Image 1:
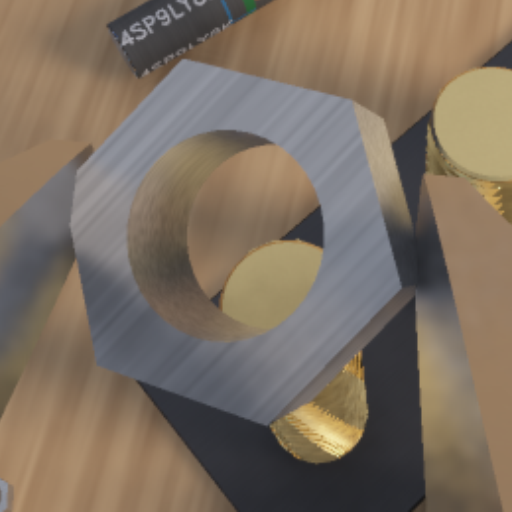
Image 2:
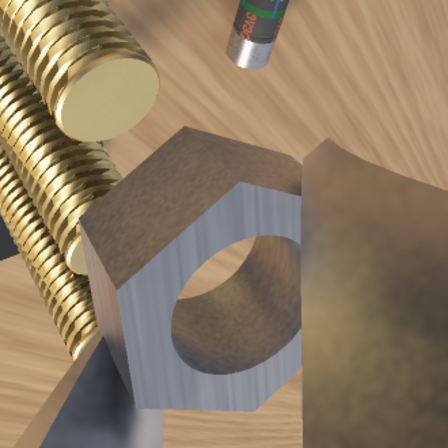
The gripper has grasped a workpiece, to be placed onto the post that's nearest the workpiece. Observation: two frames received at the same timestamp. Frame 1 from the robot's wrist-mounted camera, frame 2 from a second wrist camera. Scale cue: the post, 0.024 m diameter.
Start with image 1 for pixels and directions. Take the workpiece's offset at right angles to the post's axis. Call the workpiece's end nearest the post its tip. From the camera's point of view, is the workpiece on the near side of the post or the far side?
The near side.

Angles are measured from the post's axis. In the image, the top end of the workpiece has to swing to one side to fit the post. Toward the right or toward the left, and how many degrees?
Toward the right, 16°

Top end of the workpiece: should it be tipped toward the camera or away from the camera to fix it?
away

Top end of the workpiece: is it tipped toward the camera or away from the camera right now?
toward

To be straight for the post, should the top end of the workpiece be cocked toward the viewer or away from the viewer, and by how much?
Away from the viewer, 15°

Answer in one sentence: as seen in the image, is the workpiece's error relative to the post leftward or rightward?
Its error is rightward.

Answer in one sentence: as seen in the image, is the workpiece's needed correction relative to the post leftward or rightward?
Its needed correction is leftward.
